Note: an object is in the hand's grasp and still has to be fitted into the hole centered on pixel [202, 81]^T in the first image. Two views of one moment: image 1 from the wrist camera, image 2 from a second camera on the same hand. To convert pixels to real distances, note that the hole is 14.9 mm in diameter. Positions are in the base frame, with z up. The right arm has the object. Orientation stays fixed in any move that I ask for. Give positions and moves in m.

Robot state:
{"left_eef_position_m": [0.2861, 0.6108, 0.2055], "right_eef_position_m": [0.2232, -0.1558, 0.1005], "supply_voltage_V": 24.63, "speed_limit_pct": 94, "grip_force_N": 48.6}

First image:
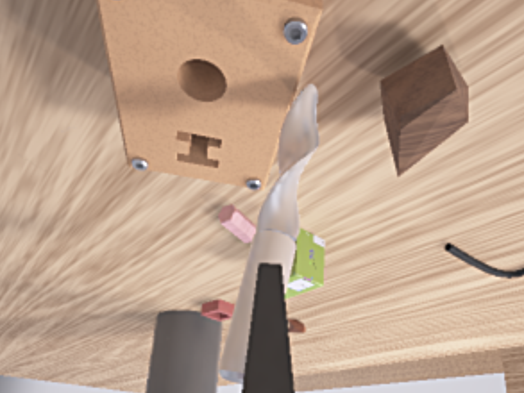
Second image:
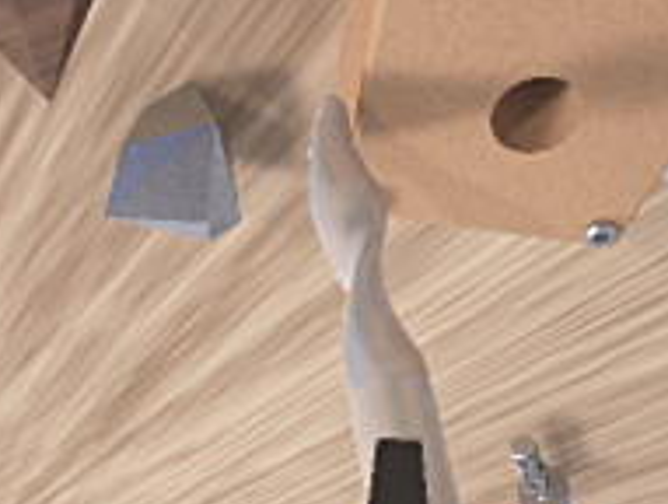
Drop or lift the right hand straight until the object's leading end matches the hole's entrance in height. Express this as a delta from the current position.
[0.0000, 0.0000, -0.0034]
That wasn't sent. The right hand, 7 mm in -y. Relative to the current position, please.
[0.0000, -0.0070, 0.0000]
